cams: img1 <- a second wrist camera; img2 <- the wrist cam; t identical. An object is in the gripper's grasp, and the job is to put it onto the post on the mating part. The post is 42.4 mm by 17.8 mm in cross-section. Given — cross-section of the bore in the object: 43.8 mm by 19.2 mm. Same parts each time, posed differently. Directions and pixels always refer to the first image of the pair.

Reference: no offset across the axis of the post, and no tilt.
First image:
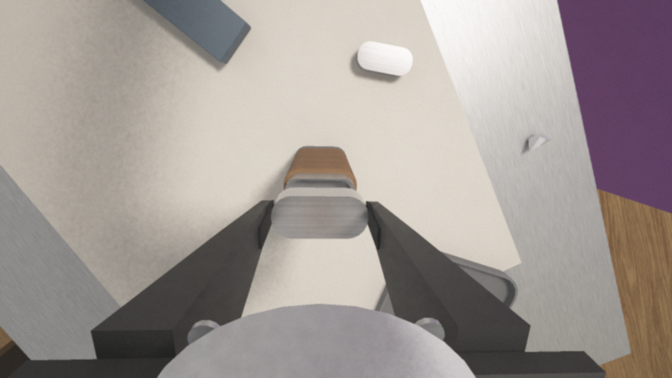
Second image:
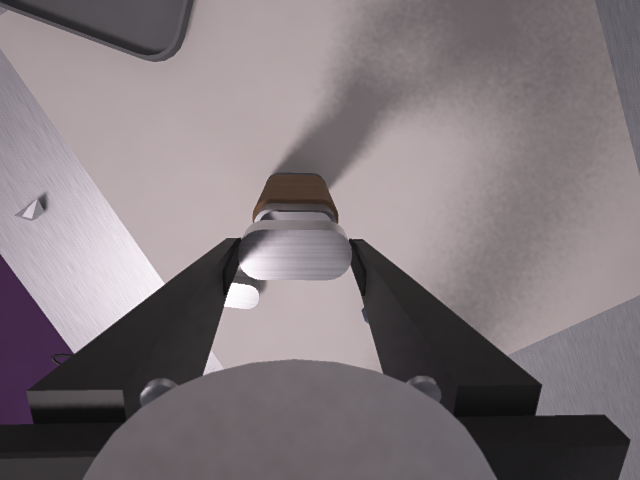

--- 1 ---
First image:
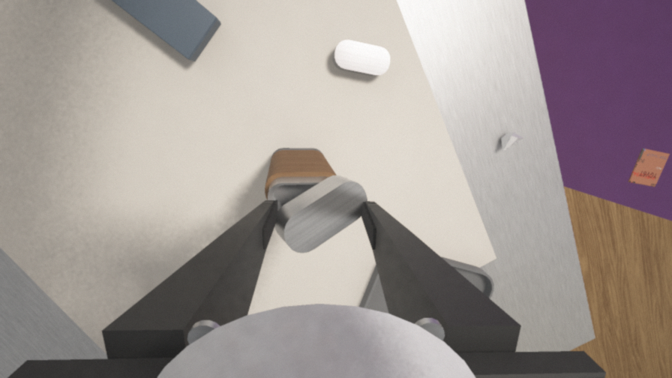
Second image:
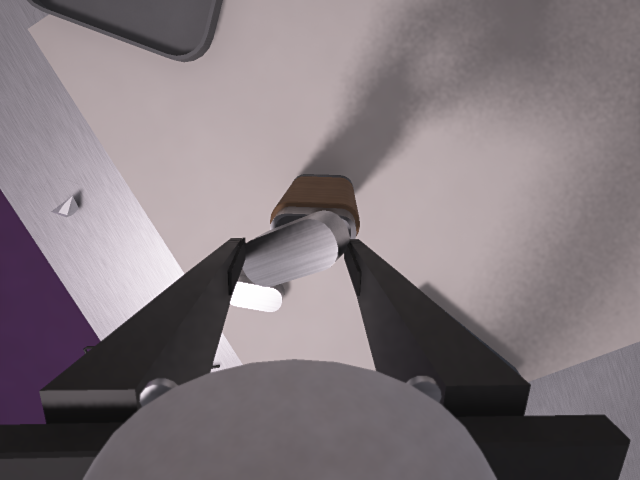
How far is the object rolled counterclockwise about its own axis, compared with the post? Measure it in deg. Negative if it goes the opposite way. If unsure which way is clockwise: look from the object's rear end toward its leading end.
26
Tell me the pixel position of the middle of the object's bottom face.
(314, 207)
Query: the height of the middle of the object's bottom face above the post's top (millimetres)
18.8 mm

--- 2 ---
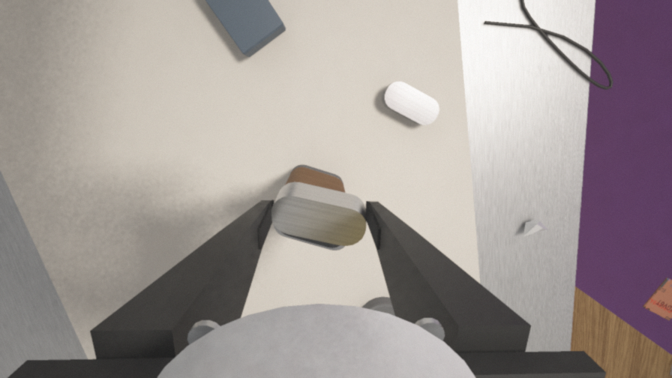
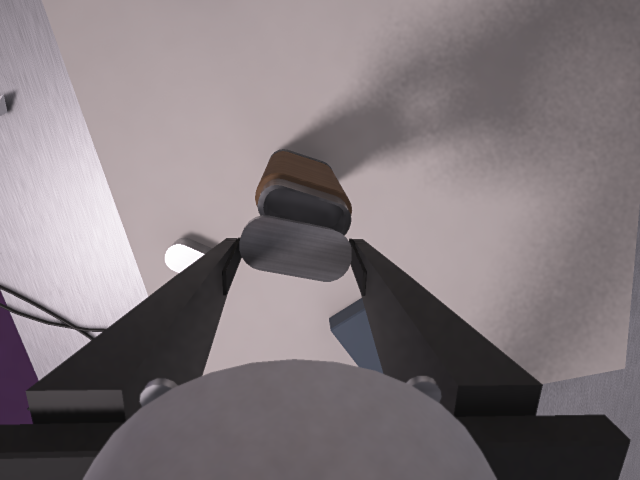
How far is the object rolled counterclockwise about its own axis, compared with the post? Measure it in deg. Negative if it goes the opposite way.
5
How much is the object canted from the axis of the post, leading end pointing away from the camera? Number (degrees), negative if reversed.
-13
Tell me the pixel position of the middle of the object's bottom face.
(321, 206)
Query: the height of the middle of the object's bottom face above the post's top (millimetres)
3.1 mm

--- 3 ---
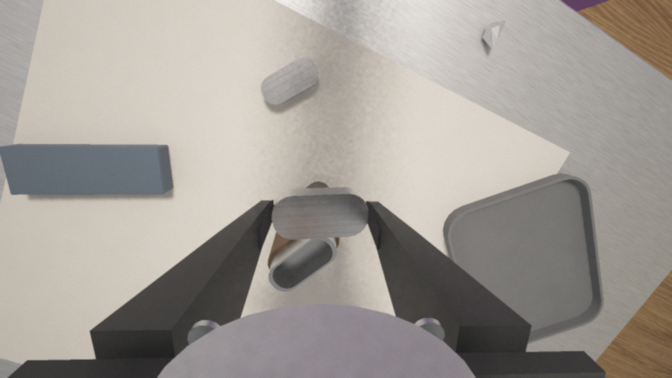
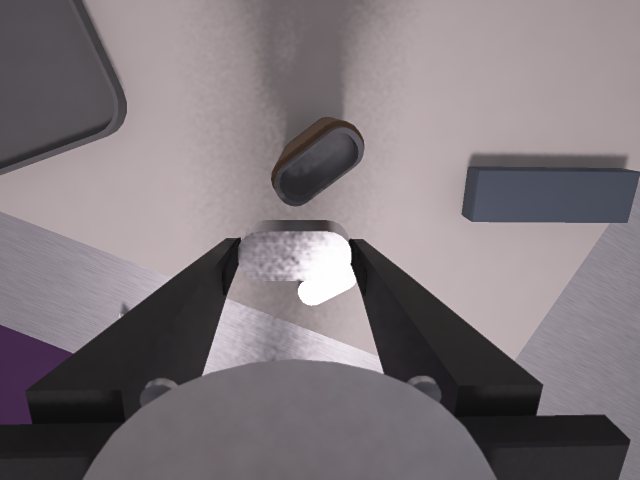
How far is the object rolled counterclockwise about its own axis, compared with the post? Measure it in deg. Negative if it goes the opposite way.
-36
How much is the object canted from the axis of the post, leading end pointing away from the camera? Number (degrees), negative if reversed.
2
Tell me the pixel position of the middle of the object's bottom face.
(319, 208)
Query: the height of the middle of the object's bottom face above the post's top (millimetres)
1.4 mm

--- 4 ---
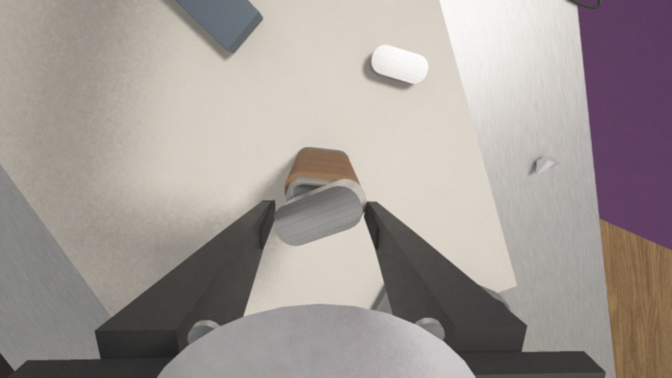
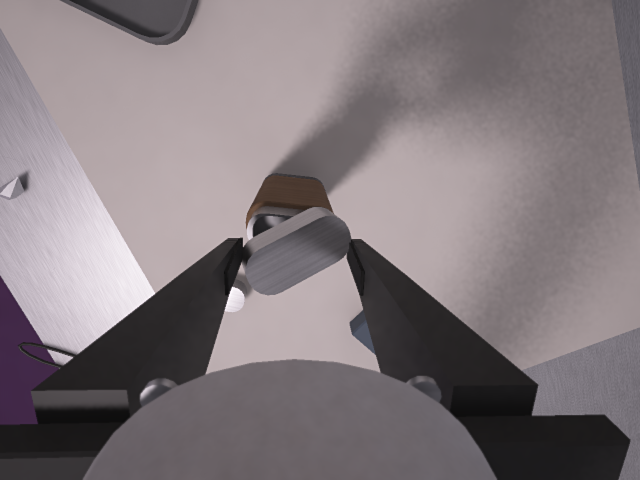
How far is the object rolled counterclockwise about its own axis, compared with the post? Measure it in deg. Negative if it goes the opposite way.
30
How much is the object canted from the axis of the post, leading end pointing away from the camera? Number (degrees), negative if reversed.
2
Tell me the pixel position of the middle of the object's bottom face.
(324, 207)
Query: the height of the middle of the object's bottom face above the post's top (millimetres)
14.7 mm
